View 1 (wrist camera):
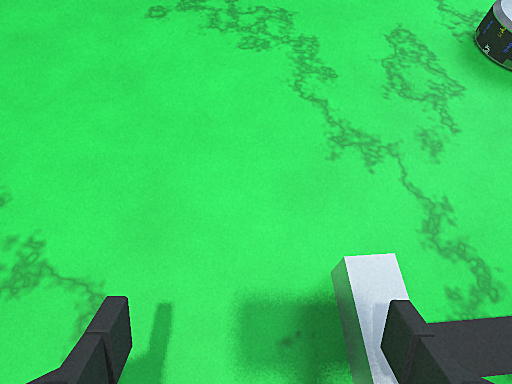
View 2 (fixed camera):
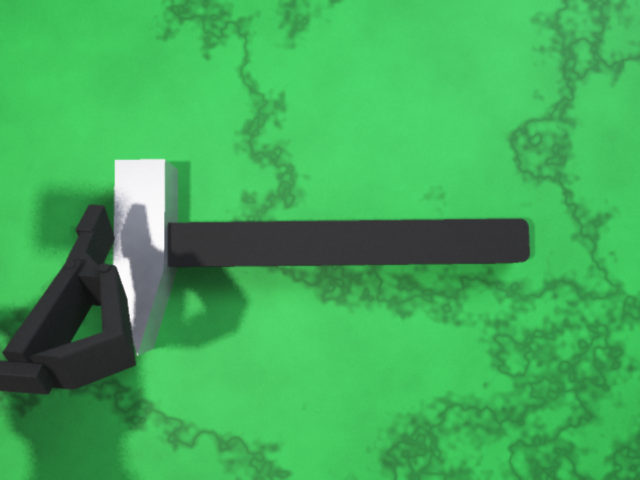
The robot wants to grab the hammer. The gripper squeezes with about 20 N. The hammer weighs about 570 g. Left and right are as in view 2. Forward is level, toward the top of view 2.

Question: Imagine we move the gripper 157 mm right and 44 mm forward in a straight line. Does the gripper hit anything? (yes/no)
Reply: no
